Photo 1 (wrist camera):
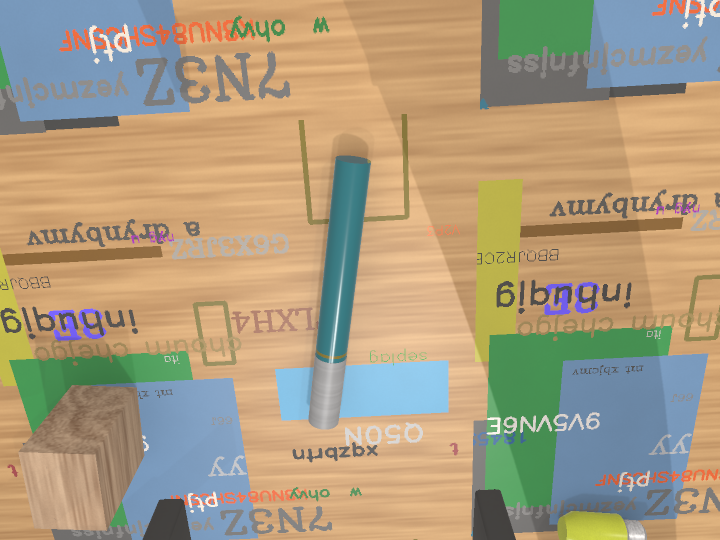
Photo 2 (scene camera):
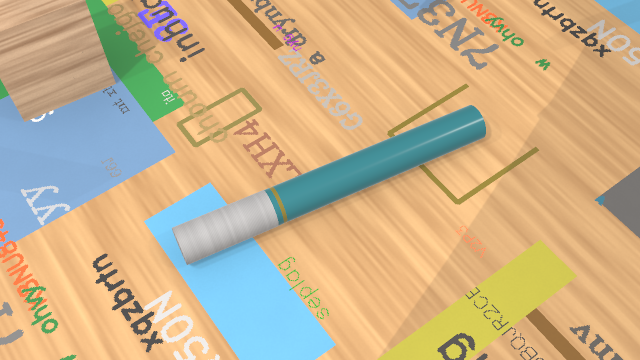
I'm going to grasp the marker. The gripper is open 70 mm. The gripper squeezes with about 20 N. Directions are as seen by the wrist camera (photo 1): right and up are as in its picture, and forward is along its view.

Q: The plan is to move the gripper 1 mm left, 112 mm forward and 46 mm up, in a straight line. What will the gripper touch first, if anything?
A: Nothing

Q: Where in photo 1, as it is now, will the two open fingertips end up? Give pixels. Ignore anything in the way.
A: (262, 311) and (421, 306)
